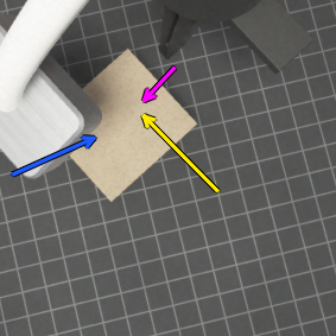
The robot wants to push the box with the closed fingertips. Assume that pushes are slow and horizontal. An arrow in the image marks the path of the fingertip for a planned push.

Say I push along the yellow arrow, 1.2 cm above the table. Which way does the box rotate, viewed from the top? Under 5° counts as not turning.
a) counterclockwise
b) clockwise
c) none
a
